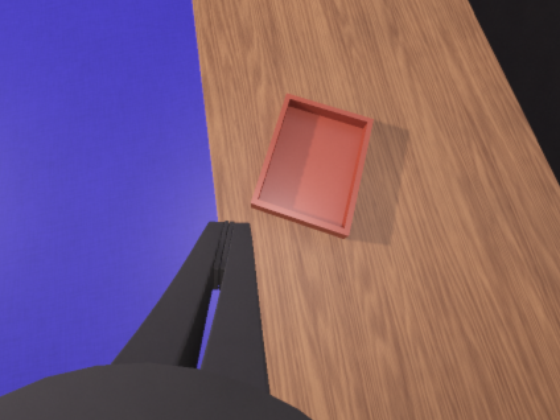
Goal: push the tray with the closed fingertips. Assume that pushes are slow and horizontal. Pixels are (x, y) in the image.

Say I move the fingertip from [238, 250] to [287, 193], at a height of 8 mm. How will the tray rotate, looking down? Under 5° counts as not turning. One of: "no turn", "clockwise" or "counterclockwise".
no turn
